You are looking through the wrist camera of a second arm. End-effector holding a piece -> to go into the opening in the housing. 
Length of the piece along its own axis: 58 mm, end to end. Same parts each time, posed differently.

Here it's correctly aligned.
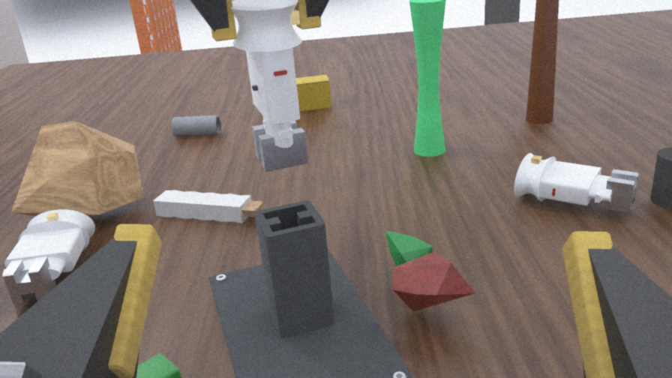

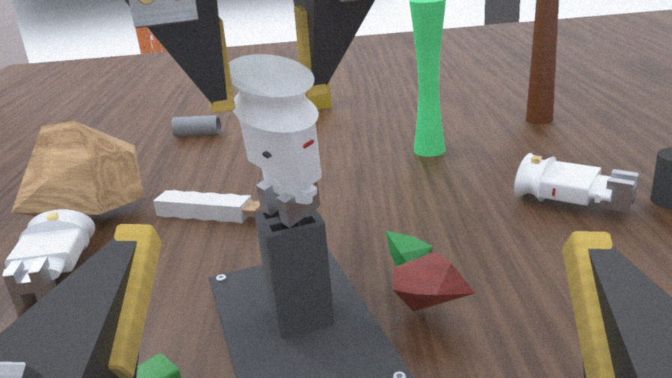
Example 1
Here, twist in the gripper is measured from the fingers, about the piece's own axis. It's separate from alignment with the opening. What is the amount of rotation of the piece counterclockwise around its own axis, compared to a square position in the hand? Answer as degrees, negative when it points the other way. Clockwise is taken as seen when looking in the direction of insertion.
27
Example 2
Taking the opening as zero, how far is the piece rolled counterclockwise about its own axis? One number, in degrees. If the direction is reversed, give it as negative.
26

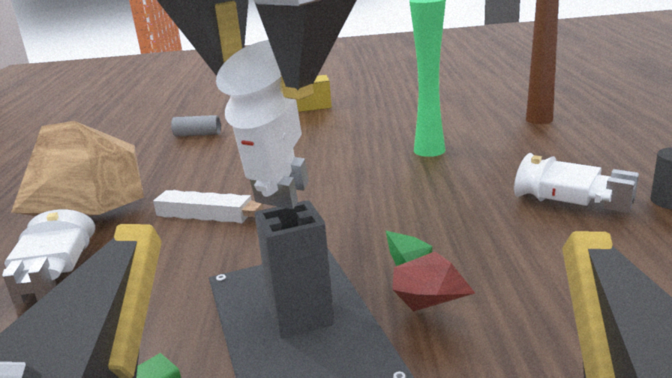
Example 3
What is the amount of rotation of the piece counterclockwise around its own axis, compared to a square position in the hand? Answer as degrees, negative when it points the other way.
17
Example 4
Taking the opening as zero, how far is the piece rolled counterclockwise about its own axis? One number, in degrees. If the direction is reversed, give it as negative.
-40

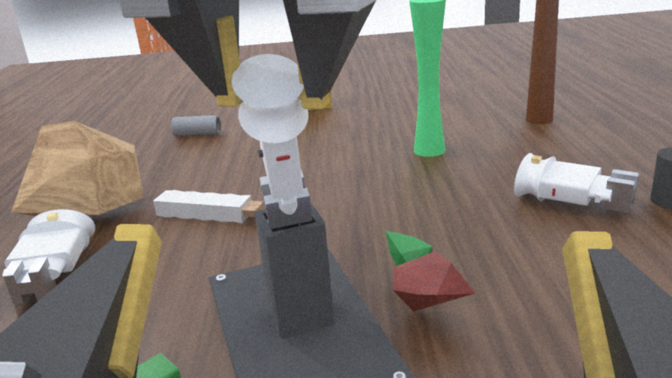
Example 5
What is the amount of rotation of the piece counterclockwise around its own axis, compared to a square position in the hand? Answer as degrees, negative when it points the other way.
31
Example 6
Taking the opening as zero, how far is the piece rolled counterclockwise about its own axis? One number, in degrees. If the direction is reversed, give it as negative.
-7

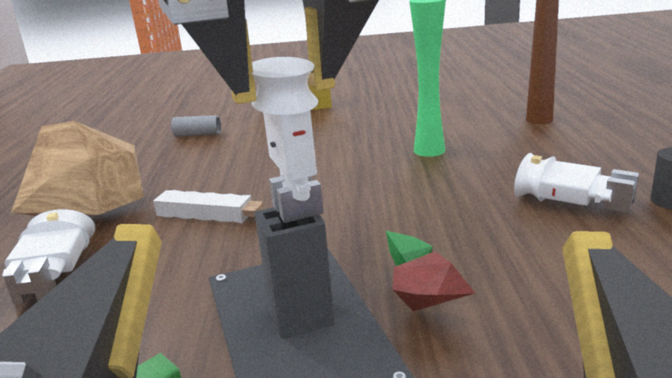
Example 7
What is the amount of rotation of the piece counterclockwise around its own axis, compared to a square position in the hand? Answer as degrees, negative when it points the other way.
0
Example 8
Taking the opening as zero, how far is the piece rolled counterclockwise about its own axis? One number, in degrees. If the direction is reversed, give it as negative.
2

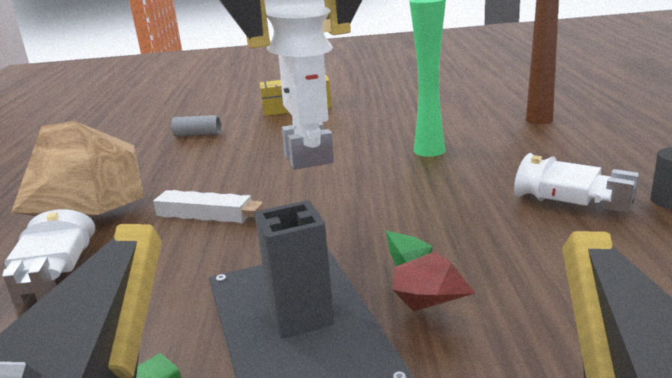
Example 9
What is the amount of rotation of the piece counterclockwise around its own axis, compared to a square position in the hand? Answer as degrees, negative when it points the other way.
0
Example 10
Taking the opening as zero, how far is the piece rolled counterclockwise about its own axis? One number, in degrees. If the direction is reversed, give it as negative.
-2

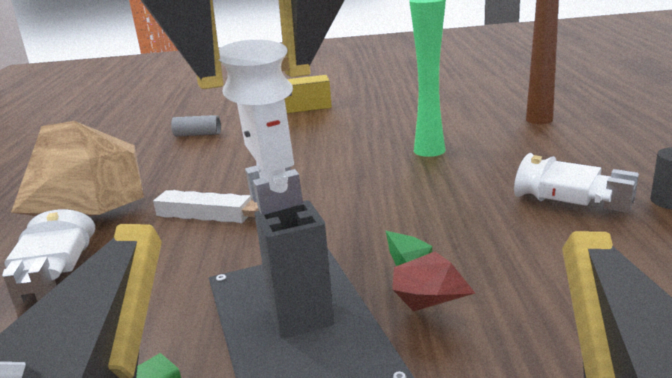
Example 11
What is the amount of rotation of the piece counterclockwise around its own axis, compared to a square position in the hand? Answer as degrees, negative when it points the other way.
0
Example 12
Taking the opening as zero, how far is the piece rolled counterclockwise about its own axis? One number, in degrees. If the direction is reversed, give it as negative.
3

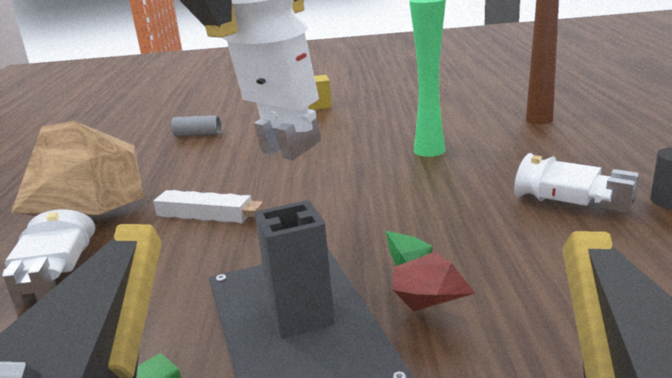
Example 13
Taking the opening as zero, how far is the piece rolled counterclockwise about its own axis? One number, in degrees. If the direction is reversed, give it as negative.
30
